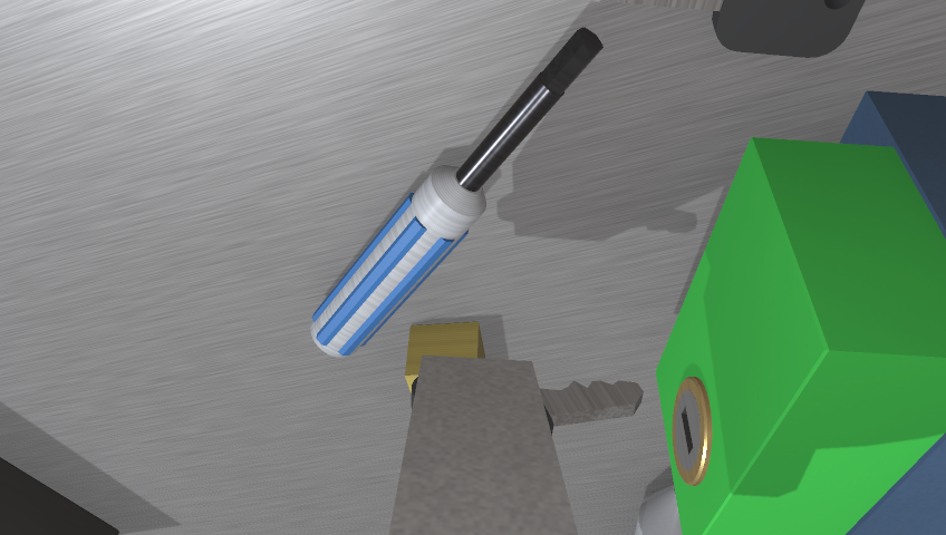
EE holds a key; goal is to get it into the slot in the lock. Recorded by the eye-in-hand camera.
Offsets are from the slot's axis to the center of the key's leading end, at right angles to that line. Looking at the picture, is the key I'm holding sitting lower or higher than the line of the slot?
higher

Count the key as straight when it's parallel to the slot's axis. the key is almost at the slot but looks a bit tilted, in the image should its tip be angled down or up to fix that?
its tip should be angled down.

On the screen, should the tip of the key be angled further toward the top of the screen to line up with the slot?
No

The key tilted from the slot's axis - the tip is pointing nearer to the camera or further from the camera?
Further

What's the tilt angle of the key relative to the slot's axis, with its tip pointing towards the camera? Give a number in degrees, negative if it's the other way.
-13

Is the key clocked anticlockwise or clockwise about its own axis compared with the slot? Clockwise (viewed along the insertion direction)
Anticlockwise

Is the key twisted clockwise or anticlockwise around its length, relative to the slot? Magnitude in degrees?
Anticlockwise, 19°

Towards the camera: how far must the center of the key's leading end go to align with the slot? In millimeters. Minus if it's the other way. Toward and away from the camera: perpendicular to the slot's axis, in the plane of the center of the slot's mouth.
-4.4

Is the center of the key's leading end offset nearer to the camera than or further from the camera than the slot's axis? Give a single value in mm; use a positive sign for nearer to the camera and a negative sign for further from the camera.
4.4
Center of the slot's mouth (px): (687, 430)
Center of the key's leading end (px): (639, 392)
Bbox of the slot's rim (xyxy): [681, 405, 693, 455]
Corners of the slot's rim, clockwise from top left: (685, 405), (693, 447), (689, 455), (681, 413)
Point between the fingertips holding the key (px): (473, 403)
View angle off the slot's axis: 72°
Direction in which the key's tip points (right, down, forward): [0.96, -0.07, 0.27]
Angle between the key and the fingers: 74°
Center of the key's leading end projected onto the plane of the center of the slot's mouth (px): (695, 396)
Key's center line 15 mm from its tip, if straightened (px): (554, 387)
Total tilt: 16°
